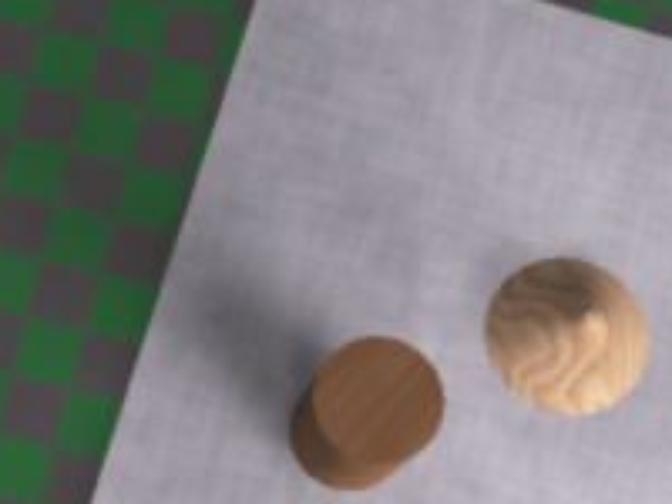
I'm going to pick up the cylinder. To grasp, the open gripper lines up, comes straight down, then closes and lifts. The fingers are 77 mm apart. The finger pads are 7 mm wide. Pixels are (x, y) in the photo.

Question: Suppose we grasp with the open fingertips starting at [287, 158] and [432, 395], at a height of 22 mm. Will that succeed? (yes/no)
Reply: no
